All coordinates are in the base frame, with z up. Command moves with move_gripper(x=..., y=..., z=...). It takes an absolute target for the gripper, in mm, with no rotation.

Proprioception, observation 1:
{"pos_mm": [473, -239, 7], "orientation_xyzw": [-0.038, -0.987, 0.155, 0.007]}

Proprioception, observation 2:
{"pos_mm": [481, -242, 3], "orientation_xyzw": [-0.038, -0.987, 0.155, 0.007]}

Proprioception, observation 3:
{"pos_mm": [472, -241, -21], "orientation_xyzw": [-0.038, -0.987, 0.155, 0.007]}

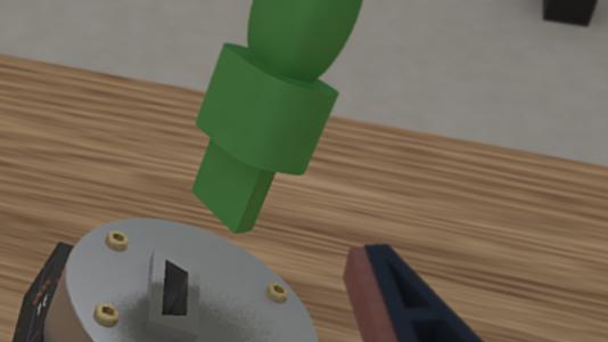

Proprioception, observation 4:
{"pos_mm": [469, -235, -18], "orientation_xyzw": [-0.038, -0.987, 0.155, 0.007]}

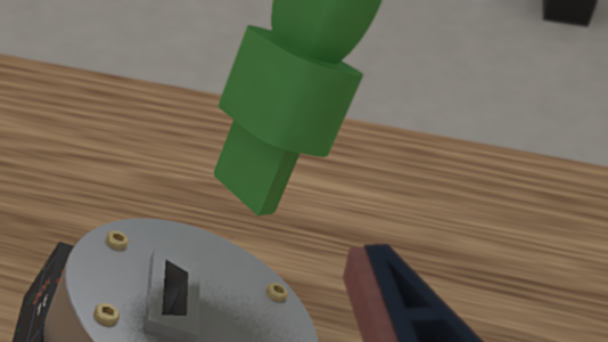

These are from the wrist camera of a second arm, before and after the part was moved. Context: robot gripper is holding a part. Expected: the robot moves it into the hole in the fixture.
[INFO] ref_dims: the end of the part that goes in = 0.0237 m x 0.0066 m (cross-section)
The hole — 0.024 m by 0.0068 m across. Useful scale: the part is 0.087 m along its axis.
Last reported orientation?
[-0.038, -0.987, 0.155, 0.007]
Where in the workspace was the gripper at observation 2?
[481, -242, 3]
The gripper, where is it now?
[469, -235, -18]
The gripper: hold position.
move_gripper(x=469, y=-235, z=-18)
